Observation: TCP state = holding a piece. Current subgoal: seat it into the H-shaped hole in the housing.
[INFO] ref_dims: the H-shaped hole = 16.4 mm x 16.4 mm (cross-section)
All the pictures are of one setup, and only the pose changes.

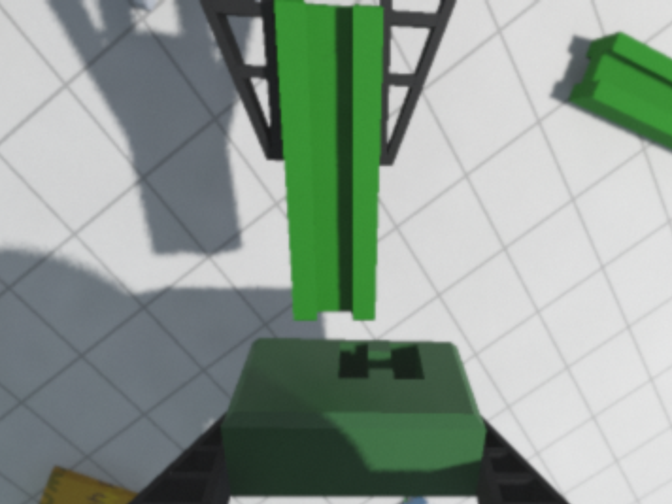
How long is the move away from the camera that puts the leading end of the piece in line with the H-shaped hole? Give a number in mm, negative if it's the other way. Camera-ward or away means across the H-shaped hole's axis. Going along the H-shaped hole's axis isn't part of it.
-2.1
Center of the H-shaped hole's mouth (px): (380, 360)

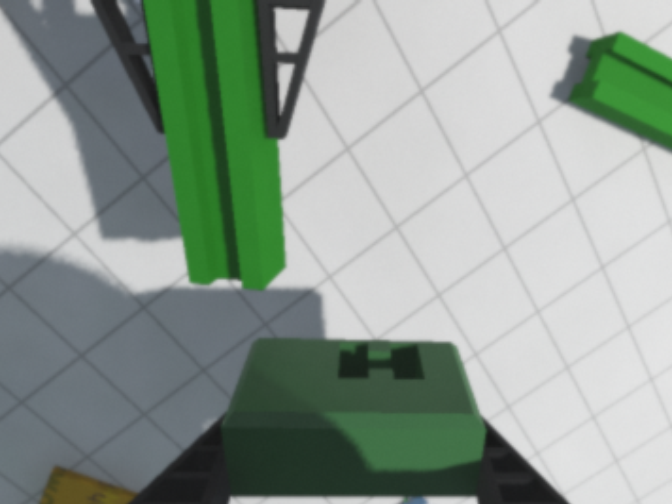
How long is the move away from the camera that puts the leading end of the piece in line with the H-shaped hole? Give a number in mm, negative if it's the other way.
-15.4
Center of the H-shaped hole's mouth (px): (380, 360)

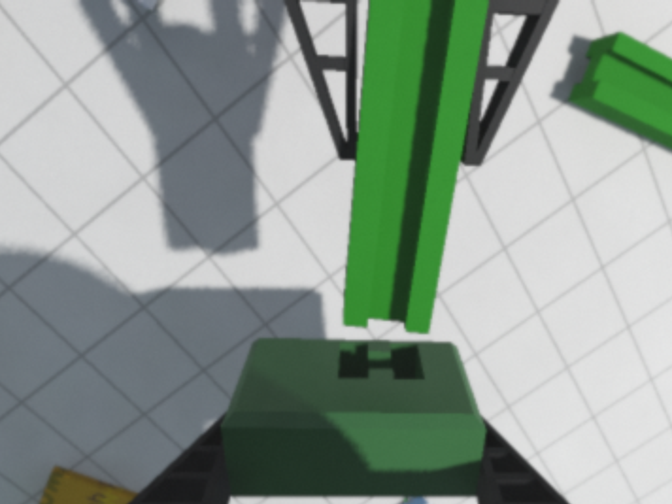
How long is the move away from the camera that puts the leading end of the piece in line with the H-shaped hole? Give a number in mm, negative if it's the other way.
5.8
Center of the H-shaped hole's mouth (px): (380, 360)

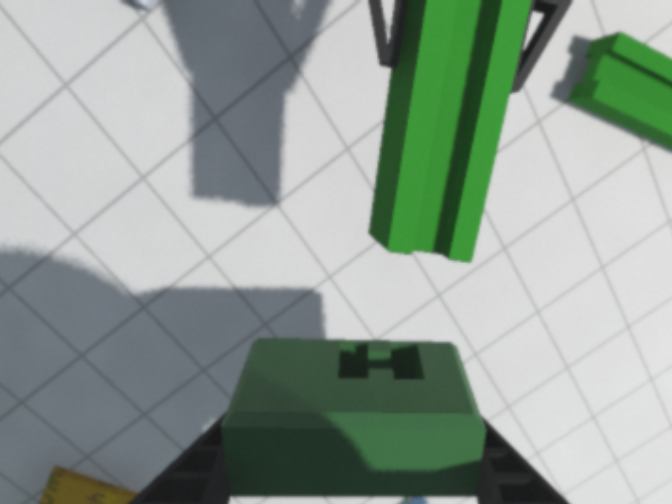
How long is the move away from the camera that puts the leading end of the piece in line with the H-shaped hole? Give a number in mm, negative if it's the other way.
2.2
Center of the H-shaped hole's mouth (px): (380, 360)

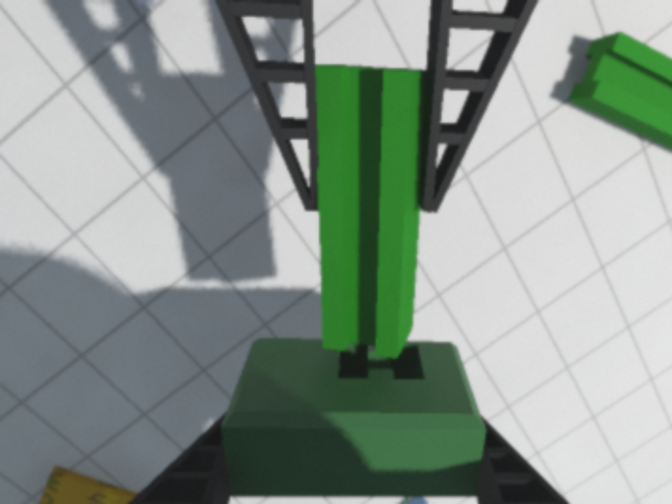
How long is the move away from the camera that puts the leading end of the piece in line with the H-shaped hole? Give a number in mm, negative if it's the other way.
-3.4
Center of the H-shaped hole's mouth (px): (380, 360)

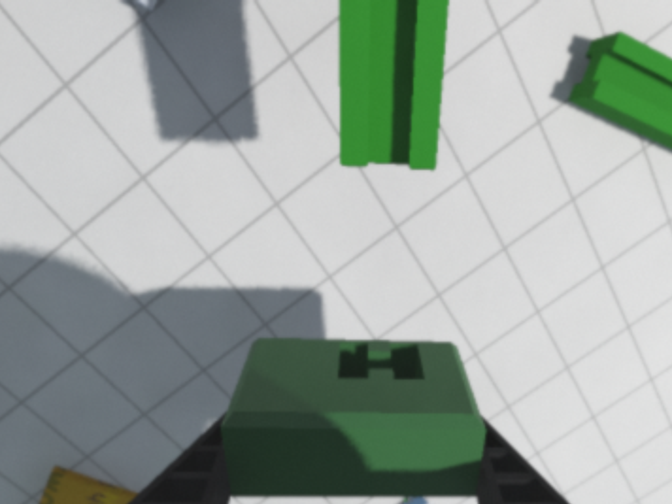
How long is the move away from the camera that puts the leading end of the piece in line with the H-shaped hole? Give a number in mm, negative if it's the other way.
0.0
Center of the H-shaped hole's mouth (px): (380, 360)

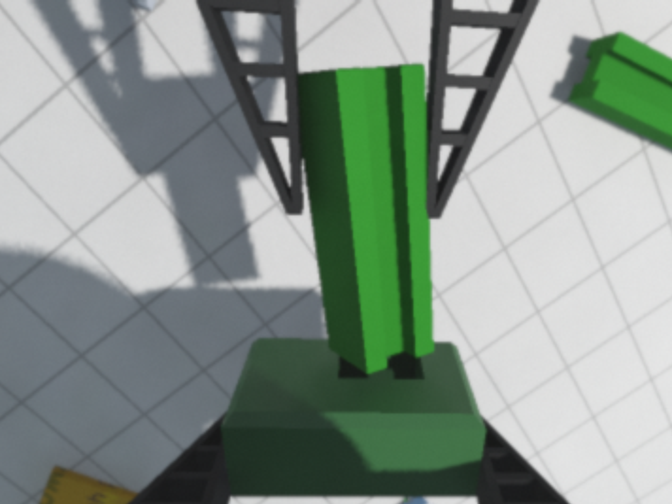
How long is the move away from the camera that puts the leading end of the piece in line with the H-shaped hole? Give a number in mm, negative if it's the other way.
2.2
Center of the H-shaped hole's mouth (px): (380, 360)

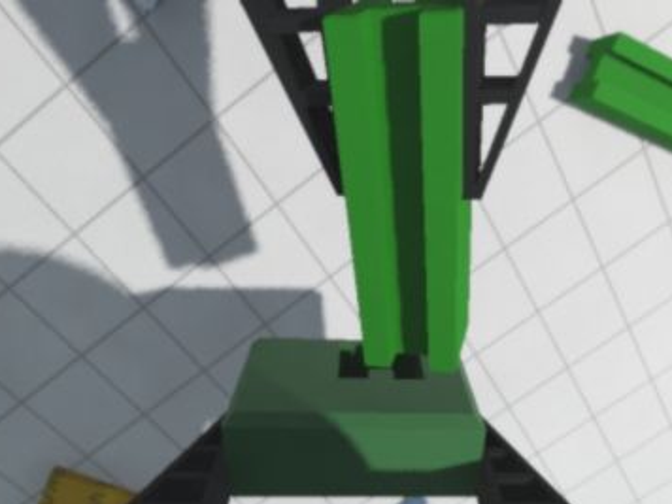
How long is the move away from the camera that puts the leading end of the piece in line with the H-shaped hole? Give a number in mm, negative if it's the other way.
14.4
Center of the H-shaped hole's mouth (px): (380, 360)
